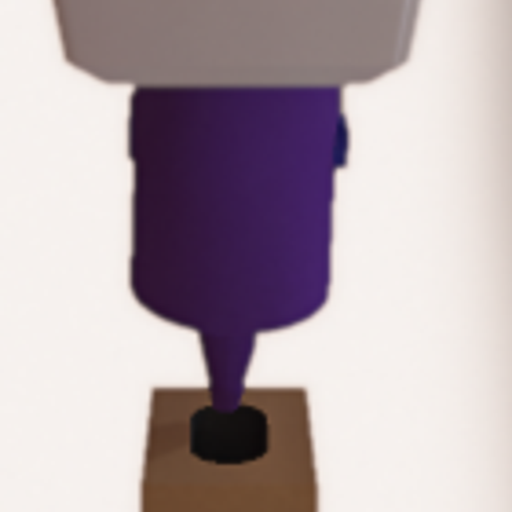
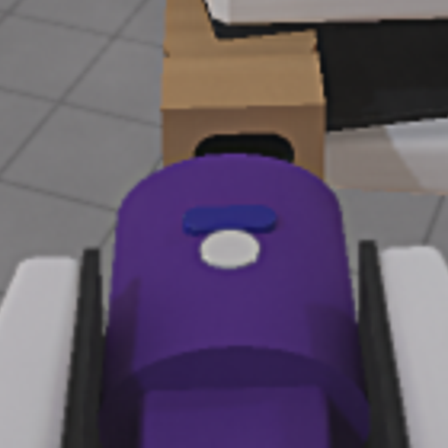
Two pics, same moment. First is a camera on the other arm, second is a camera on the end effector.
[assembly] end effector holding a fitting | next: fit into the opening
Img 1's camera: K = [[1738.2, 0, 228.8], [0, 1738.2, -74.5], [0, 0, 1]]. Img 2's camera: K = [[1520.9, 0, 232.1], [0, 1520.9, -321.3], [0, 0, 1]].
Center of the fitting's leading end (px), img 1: x=225, y=400
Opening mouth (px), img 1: x=229, y=432
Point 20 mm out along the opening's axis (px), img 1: x=229, y=50
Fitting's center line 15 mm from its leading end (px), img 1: x=235, y=118
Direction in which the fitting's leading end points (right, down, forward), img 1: [-0.04, 0.99, 0.12]
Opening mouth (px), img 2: x=243, y=156
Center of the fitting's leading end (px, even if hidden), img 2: x=228, y=169
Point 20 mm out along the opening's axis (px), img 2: x=252, y=343
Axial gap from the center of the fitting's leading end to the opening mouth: 1.2 mm
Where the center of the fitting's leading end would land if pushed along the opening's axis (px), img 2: x=228, y=159
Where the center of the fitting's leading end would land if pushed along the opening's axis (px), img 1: x=225, y=423
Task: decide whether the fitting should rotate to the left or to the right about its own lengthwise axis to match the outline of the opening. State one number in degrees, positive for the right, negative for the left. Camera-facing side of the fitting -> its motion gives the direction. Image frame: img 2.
0
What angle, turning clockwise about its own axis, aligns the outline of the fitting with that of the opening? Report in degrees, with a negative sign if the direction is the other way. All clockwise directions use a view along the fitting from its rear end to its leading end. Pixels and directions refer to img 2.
0
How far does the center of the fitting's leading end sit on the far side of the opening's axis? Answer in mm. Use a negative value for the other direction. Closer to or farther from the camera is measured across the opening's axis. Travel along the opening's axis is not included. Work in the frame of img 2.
0.2
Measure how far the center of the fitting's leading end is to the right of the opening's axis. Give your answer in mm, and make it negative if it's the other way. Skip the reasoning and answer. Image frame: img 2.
-1.2
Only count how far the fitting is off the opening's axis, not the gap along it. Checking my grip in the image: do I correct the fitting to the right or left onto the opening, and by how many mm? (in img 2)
Right, 1.2 mm
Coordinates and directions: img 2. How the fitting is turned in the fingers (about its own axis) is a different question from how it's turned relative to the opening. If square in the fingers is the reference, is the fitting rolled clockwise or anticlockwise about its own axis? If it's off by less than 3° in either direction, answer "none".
none
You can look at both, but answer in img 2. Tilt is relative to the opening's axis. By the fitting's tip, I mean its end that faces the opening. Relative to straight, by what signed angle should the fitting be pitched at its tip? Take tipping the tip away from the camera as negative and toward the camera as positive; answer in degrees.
+2°
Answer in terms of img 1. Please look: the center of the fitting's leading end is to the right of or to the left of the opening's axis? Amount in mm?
Left, 0.2 mm
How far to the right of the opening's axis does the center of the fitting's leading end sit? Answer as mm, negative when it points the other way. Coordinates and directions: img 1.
-0.2
